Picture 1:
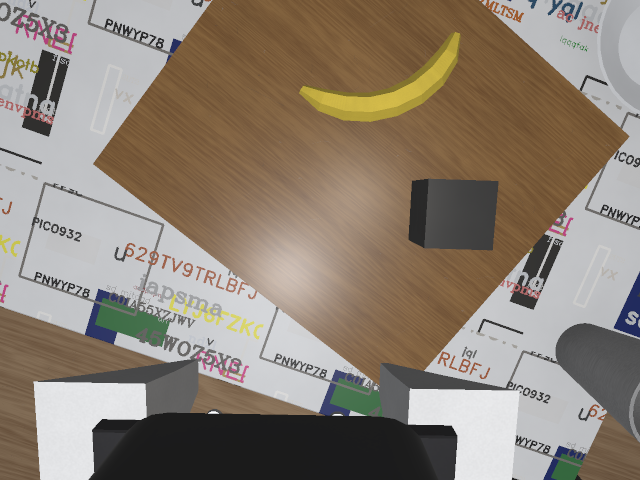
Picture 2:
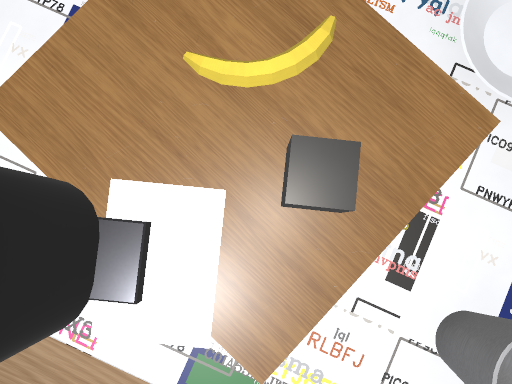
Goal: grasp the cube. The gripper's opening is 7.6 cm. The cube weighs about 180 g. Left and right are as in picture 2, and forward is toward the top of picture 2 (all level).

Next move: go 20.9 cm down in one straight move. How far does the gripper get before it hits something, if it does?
All the way
